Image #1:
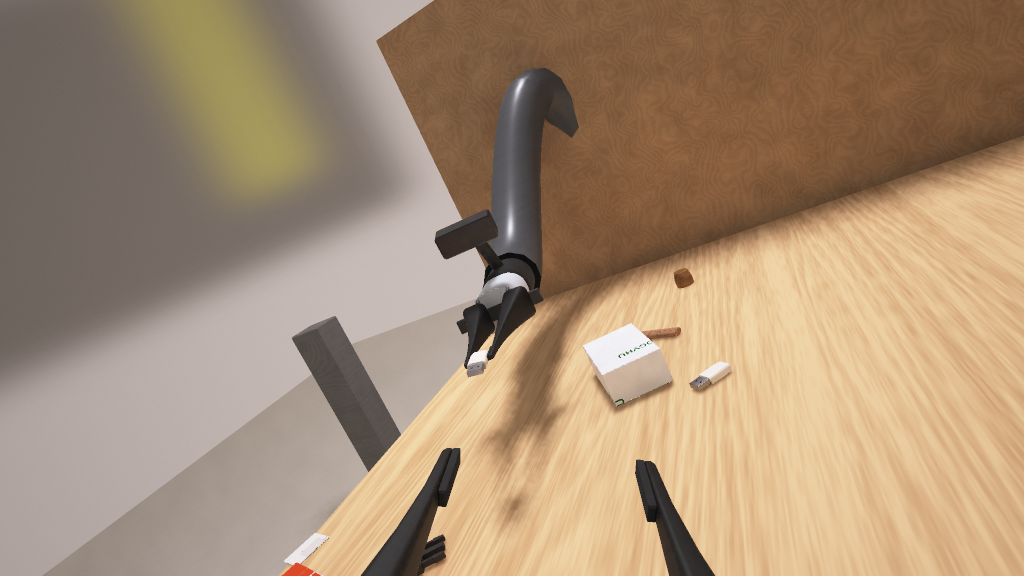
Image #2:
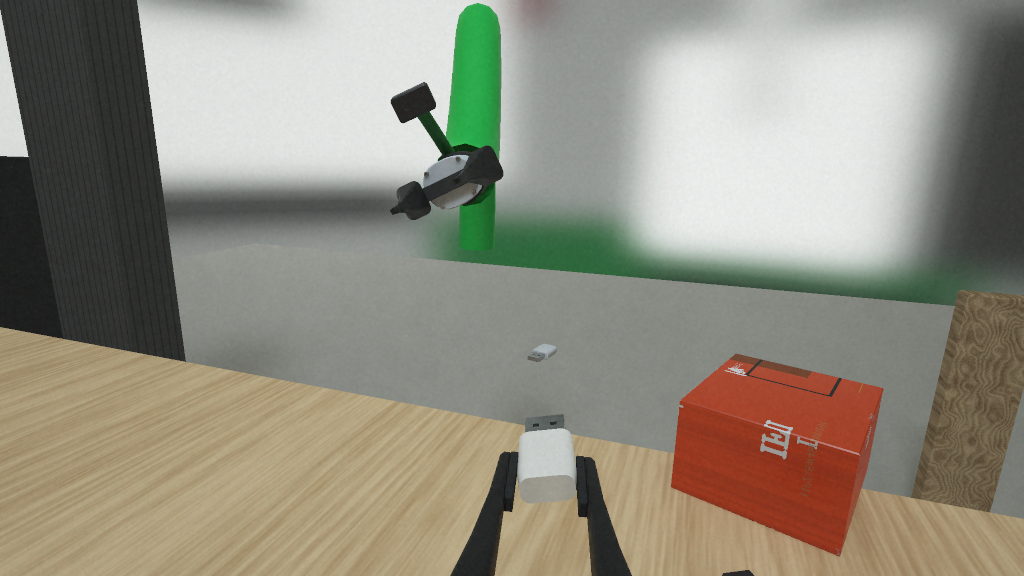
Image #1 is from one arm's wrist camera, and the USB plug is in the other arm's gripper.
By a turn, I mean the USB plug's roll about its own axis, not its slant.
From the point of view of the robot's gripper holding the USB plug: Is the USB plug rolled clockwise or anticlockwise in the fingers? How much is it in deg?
9° anticlockwise

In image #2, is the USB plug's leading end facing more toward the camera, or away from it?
Away

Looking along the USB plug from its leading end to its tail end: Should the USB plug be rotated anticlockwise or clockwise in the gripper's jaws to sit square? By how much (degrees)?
9° anticlockwise

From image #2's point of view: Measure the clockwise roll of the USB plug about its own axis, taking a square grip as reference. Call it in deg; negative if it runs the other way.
-9

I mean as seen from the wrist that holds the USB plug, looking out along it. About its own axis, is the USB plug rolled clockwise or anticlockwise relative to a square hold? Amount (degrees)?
9° anticlockwise

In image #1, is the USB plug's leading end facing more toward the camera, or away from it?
Toward
